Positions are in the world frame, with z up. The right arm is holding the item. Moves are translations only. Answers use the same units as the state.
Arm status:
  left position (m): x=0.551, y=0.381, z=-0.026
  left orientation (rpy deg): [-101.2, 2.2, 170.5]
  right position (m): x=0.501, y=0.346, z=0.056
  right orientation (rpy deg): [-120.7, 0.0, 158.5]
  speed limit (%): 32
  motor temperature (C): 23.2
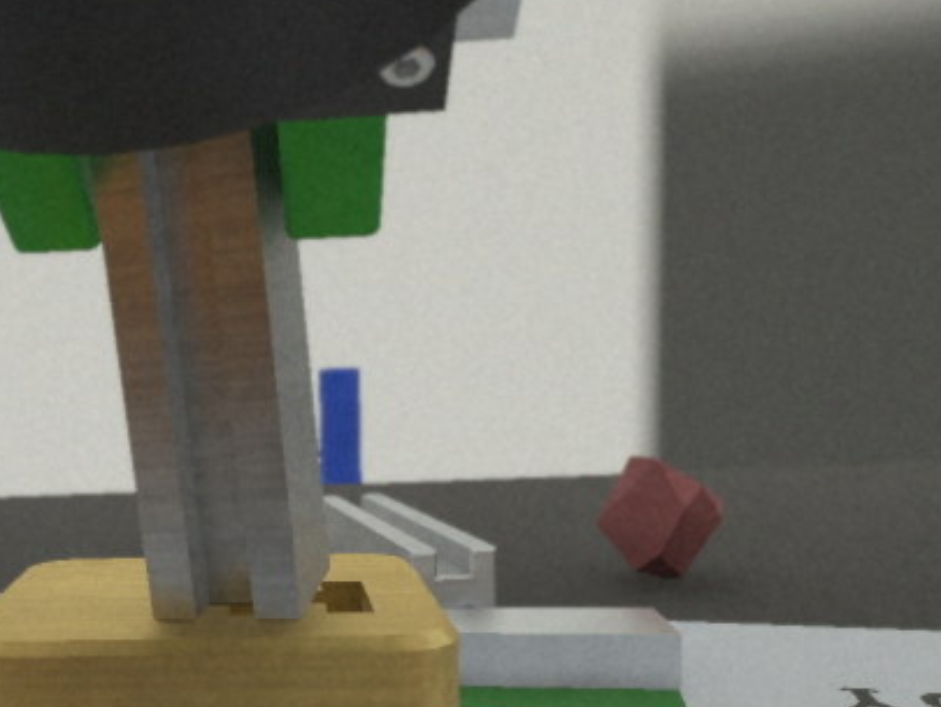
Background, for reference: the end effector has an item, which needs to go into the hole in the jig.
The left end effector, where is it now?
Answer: x=0.551, y=0.381, z=-0.026
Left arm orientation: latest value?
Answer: [-101.2, 2.2, 170.5]
